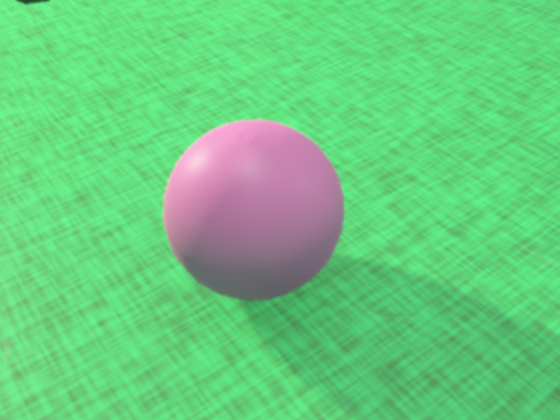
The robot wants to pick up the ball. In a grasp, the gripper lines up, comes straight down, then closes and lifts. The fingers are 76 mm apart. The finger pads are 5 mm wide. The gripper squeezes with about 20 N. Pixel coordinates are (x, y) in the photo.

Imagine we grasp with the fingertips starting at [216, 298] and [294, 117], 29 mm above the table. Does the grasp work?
Yes.
